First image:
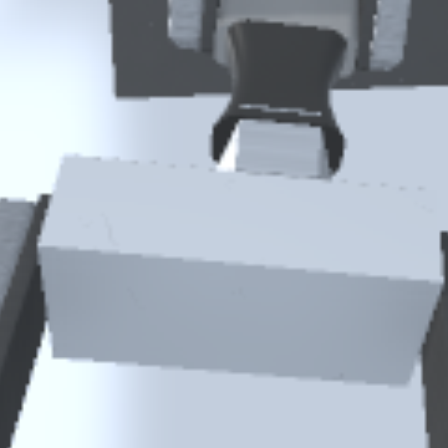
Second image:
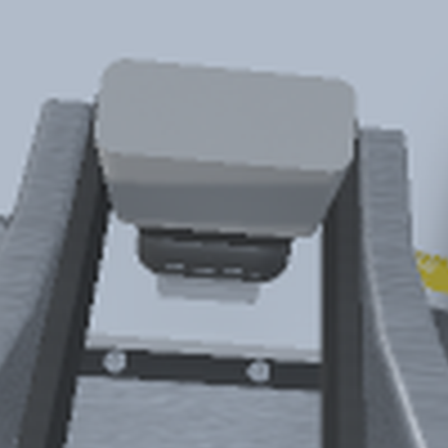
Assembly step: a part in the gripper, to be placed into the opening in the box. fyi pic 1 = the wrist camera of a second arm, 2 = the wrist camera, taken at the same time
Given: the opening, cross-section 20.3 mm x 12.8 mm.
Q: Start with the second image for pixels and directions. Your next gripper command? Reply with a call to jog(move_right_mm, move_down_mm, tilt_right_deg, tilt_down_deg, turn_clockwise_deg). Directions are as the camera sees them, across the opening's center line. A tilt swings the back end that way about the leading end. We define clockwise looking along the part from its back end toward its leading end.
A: jog(-0.2, -0.1, 0, 0, 0)
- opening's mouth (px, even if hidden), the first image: (269, 226)
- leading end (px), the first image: (273, 197)
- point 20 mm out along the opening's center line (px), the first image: (277, 125)
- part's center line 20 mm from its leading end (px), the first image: (281, 101)
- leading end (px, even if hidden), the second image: (213, 248)
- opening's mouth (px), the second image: (211, 254)
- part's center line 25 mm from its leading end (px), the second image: (218, 207)
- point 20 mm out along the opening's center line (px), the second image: (214, 224)
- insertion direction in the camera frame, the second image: [-0.13, 0.39, 0.91]
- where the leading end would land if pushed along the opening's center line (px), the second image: (213, 255)
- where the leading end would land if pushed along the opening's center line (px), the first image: (271, 225)
